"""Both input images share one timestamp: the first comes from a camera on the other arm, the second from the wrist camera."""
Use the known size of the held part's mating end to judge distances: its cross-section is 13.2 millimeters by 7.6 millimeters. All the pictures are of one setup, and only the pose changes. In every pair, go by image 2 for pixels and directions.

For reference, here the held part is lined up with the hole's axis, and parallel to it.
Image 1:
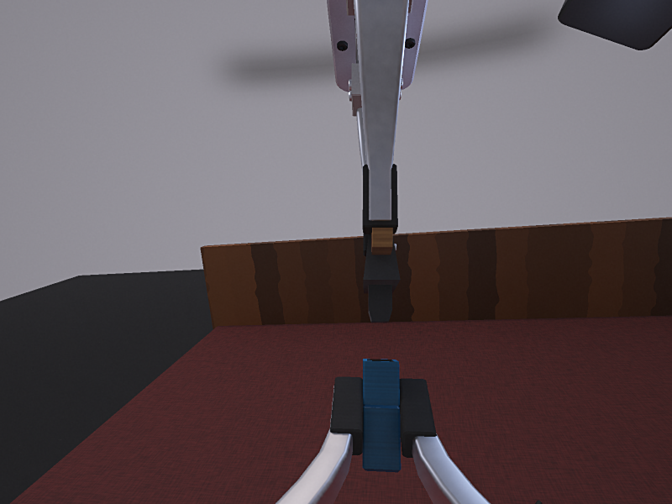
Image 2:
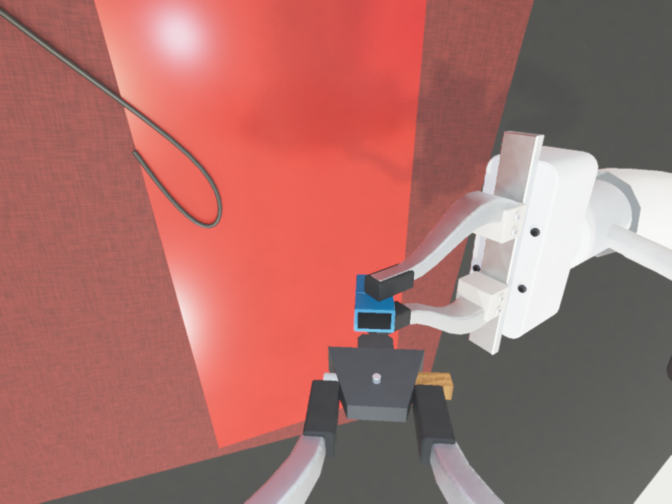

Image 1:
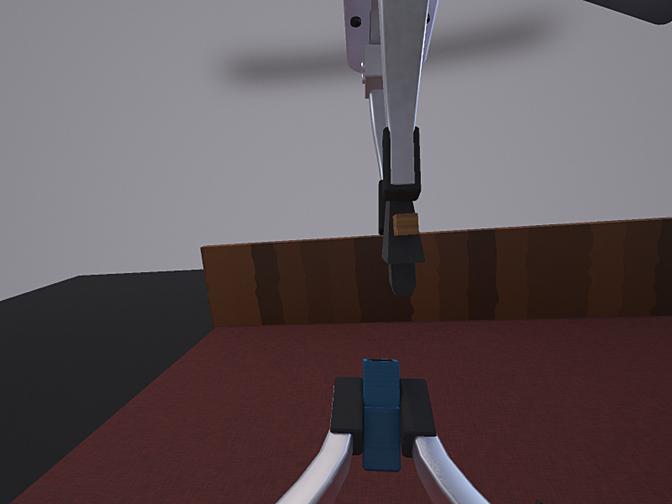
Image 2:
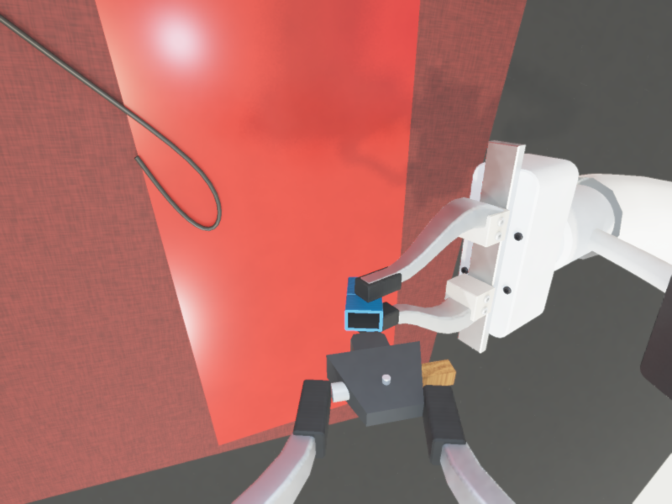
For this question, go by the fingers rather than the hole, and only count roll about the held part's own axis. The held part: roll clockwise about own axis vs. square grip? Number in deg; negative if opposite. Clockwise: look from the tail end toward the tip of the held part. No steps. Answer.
0

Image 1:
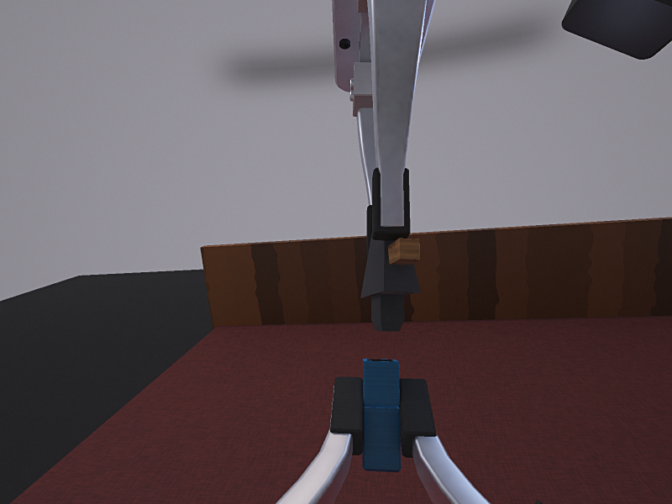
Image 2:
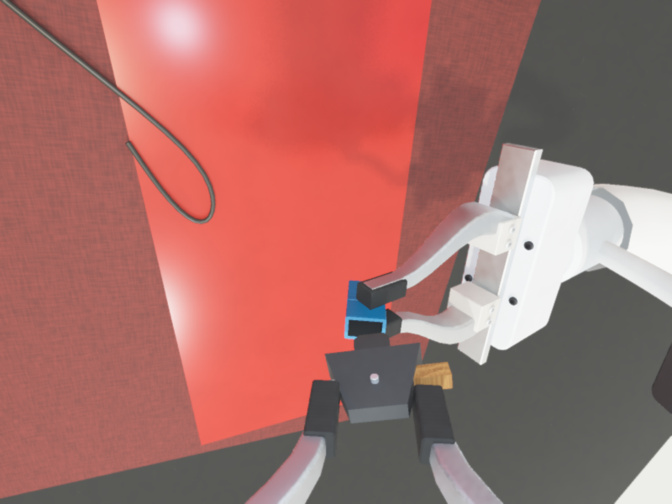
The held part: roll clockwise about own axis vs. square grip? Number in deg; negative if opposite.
-9
